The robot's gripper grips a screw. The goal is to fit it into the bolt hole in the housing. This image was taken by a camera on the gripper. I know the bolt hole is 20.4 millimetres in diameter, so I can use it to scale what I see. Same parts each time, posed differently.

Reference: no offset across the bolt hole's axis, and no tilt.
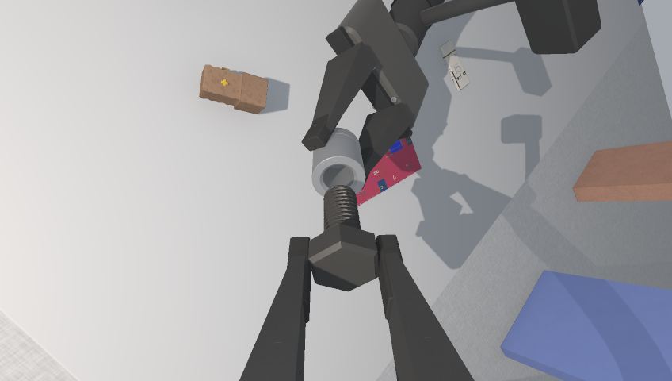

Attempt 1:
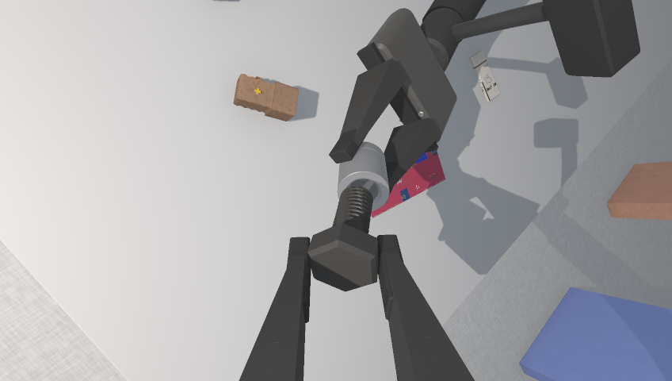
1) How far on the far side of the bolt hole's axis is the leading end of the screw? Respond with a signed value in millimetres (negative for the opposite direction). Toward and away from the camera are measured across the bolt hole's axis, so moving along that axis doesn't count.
-11
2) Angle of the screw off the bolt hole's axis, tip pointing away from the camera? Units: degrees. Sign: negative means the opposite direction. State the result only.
+1
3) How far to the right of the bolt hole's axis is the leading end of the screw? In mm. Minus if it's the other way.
-4
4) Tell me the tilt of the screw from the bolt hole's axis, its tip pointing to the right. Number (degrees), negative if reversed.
+7

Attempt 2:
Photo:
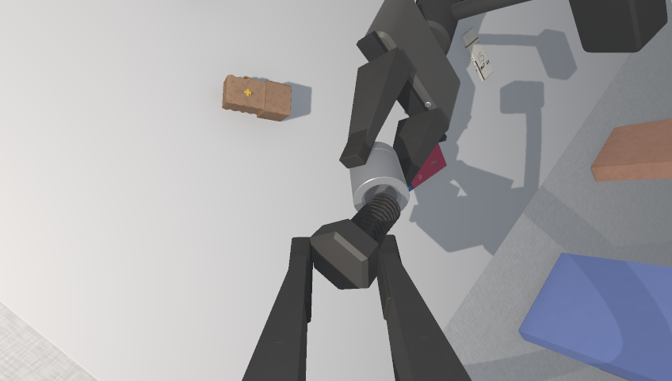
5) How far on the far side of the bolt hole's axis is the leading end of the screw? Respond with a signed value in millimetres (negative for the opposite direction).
-1
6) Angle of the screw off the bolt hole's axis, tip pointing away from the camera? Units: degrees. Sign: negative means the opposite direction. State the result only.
+17
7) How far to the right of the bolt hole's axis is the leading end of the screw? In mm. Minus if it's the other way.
+1
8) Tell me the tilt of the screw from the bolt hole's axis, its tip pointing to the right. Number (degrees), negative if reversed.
+31

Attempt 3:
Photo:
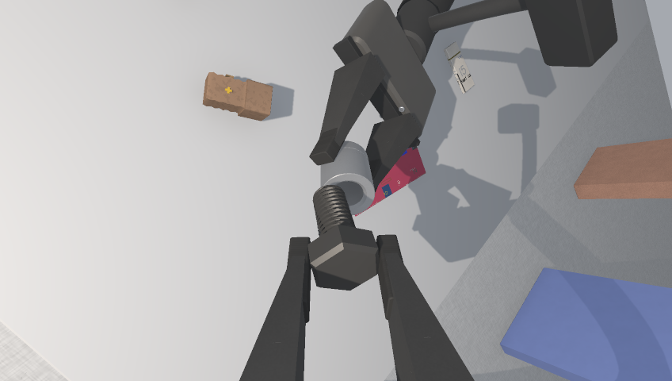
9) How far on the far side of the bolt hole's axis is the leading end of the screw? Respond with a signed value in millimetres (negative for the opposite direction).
-7
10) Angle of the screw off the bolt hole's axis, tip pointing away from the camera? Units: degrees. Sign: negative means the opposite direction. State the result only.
-1
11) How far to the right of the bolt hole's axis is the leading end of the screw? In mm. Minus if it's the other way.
-12
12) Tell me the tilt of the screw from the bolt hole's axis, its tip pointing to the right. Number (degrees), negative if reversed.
-8

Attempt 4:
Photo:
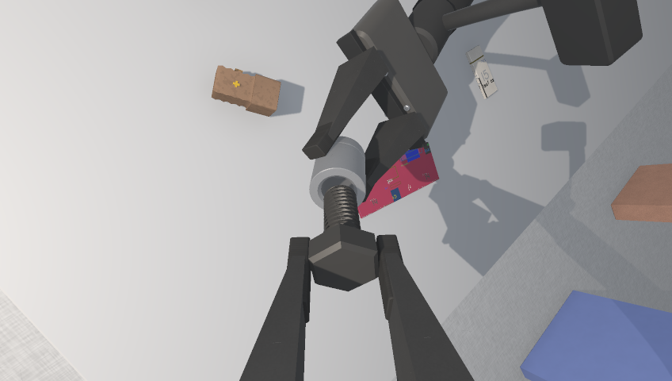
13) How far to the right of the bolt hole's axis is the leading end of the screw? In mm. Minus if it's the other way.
+2
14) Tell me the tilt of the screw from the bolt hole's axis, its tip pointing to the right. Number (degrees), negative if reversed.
-5

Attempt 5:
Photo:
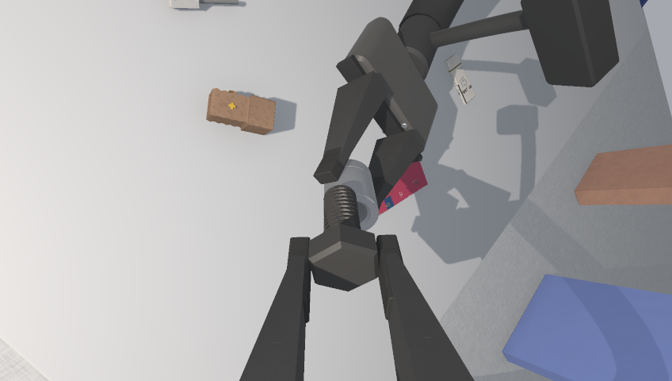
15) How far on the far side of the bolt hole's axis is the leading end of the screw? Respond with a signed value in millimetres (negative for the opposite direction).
-17
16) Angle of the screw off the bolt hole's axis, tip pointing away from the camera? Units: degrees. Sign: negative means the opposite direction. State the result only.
0
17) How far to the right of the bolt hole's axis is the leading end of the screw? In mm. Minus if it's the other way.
-6
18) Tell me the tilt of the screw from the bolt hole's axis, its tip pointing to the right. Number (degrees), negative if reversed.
0

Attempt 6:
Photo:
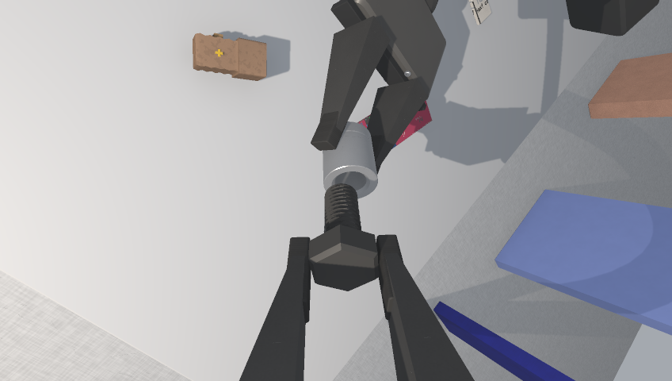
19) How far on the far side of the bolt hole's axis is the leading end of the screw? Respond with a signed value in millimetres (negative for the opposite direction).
-6
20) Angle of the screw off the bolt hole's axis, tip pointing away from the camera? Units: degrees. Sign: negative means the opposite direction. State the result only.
+13
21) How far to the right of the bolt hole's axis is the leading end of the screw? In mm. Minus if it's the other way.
-7
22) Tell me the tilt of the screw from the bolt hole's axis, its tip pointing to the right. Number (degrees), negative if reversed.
0

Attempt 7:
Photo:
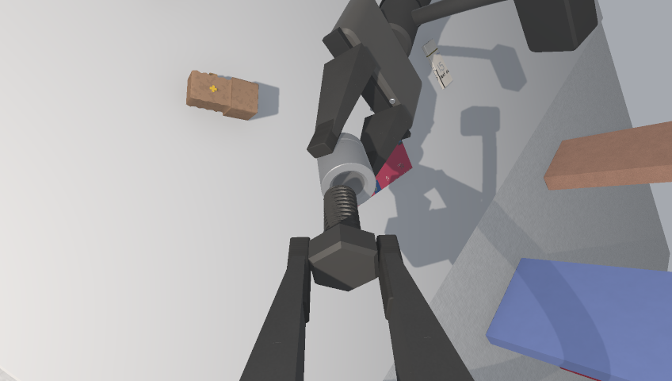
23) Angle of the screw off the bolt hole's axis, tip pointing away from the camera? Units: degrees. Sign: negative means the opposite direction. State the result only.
+1
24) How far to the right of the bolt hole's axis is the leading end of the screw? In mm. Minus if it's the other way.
-7
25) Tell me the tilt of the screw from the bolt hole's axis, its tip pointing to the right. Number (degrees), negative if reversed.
+5
